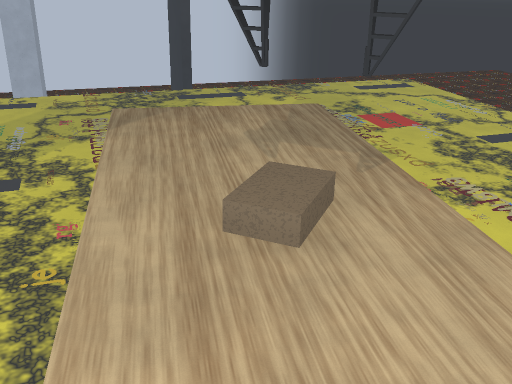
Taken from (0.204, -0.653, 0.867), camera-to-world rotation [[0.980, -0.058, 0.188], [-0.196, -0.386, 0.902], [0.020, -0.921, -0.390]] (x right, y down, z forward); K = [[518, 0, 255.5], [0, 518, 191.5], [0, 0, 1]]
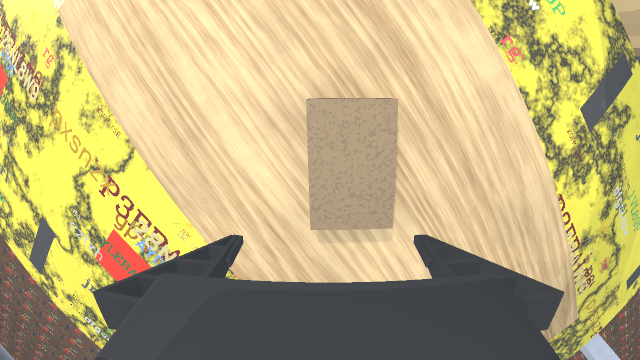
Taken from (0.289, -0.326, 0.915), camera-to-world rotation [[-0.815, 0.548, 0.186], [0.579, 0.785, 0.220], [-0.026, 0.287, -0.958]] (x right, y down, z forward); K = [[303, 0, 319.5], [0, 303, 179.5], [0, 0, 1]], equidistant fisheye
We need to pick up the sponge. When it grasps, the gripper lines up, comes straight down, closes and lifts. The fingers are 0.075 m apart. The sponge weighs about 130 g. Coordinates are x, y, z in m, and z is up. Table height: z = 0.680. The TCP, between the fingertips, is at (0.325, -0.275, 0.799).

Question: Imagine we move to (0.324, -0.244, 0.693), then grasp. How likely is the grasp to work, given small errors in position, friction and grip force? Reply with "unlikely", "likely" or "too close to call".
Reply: likely

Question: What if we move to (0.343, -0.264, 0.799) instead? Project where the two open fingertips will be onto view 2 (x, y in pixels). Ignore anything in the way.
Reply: (231, 274) and (390, 276)

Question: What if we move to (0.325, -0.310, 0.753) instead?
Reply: (226, 154) and (360, 152)
